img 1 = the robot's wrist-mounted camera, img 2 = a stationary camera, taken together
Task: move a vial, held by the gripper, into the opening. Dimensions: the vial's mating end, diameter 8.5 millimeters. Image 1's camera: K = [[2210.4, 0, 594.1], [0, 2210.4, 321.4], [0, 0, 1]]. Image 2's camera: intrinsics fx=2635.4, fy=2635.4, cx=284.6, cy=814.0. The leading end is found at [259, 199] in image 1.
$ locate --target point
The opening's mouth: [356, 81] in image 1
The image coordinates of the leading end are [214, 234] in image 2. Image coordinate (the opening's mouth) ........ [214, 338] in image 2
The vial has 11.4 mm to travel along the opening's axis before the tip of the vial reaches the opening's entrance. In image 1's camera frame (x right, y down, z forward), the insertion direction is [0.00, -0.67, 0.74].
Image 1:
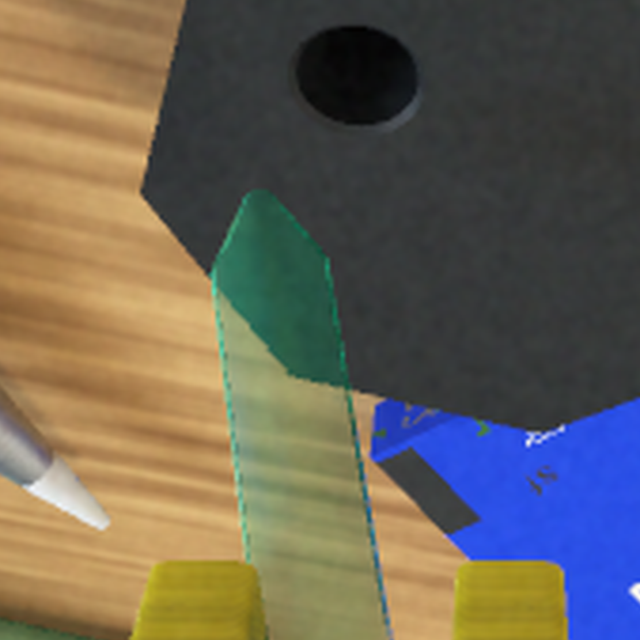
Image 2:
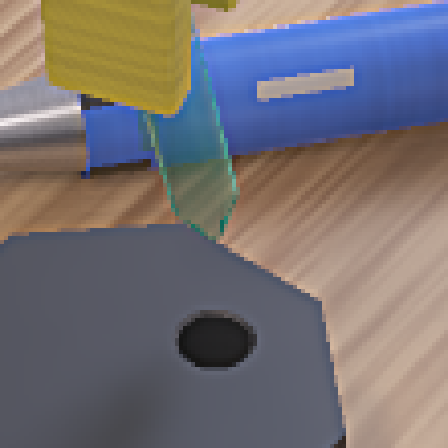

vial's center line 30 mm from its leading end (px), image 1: [306, 518]
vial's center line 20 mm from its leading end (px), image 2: [186, 131]
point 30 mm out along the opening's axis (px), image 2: [217, 161]
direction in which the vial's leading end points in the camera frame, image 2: [0.15, 0.42, 0.90]
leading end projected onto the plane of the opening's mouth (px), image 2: [213, 299]
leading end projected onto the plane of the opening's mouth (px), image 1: [275, 108]
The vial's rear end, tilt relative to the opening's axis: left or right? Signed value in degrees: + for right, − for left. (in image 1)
13
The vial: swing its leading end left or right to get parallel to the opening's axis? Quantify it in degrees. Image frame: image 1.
right, 13 degrees
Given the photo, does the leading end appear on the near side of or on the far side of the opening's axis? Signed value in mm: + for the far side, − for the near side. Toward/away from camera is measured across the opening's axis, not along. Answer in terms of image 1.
4
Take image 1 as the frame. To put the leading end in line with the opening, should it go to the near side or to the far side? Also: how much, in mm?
near side, 4 mm
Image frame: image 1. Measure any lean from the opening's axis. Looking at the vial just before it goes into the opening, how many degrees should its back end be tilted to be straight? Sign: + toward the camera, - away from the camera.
+4°
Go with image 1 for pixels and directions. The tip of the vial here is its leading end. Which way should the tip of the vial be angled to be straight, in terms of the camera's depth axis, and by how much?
Away from the camera, 4°
